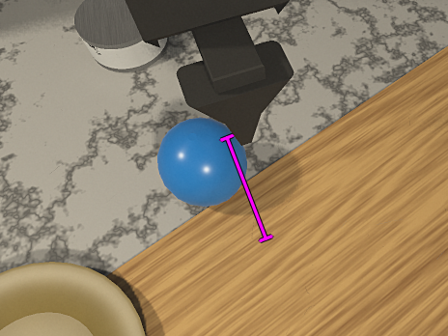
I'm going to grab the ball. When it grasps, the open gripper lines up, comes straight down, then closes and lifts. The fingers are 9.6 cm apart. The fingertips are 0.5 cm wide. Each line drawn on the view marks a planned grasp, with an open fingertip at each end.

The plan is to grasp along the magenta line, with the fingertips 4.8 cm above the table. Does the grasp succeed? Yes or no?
No
